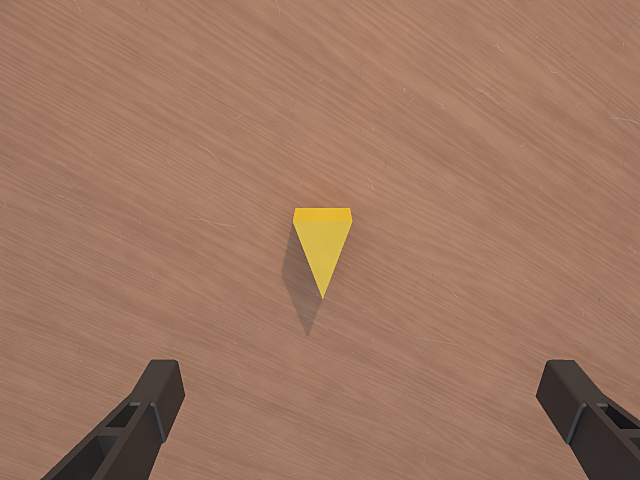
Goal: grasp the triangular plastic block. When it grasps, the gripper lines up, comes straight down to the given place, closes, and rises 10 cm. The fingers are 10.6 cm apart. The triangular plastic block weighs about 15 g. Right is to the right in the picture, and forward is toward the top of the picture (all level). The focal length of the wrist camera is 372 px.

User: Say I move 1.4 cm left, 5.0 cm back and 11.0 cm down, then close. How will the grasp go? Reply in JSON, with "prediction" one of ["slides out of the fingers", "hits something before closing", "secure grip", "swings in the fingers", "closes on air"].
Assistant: {"prediction": "closes on air"}

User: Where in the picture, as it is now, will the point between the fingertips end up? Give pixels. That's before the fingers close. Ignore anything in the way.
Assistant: (318, 306)

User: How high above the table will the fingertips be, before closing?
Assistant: 1.2 cm
